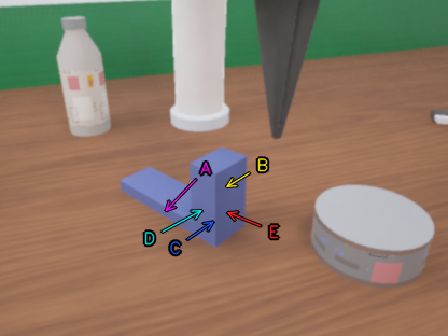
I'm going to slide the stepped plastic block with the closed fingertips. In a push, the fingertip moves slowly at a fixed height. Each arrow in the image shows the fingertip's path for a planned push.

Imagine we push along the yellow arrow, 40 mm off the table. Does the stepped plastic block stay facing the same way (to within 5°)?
No
